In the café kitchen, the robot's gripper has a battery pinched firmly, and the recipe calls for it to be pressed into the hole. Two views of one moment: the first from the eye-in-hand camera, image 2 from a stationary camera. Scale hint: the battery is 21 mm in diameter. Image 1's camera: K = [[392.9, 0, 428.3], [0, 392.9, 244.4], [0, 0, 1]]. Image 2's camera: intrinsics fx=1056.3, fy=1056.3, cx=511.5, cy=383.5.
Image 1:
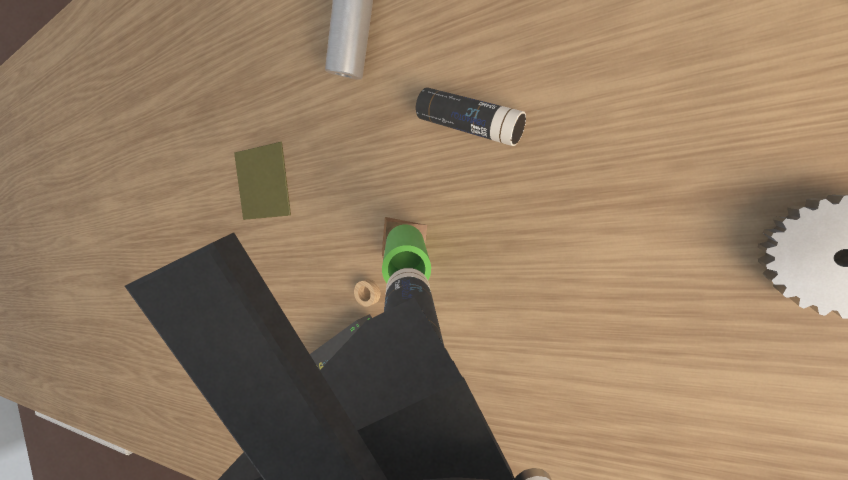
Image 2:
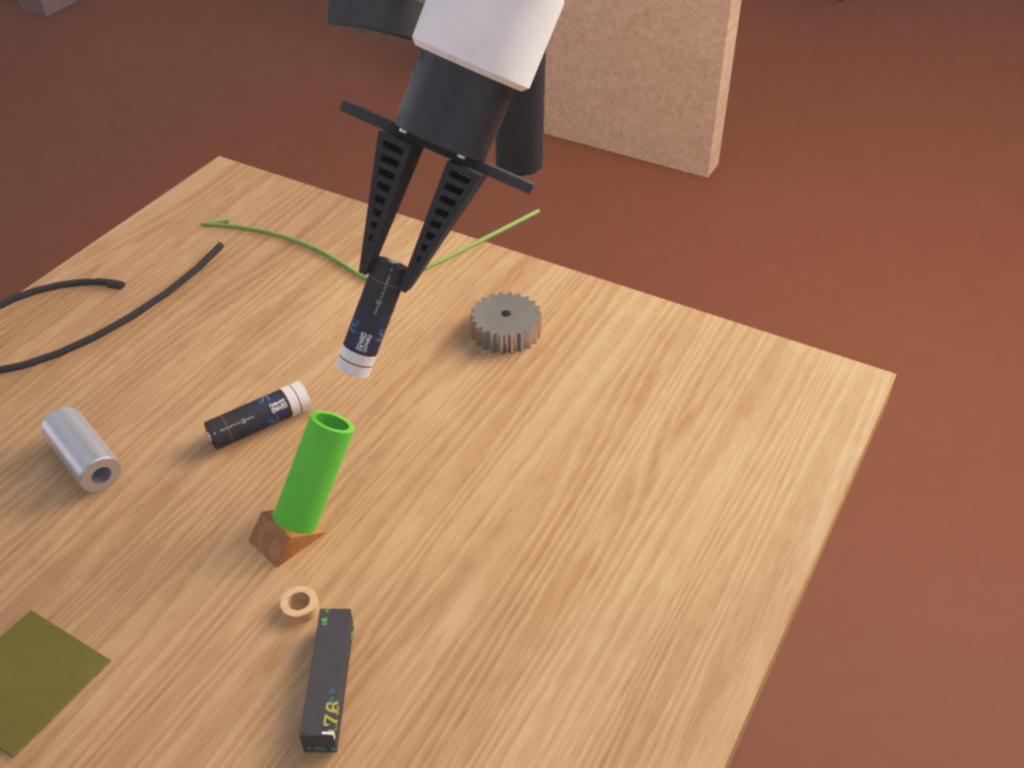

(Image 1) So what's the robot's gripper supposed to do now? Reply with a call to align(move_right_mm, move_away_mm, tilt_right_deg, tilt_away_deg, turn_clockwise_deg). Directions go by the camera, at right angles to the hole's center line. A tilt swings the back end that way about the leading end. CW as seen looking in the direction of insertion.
align(-0.1, 0.1, 0, 0, 0)
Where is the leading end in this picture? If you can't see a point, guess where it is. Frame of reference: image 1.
(408, 288)
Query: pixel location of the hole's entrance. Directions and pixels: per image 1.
(406, 269)
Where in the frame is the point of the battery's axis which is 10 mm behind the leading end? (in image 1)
(408, 295)
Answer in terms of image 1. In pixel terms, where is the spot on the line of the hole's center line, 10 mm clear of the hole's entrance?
(406, 274)
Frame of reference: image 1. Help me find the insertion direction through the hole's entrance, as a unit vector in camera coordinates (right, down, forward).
[-0.07, -0.21, 0.97]
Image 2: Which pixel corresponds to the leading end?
(351, 370)
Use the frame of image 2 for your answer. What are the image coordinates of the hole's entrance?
(332, 421)
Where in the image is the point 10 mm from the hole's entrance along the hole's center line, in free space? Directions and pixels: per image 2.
(338, 407)
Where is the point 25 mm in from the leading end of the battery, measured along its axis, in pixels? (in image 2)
(366, 332)
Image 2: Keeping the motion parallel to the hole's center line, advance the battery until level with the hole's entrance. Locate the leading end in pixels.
(332, 421)
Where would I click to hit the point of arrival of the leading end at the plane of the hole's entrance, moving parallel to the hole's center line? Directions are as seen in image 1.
(406, 269)
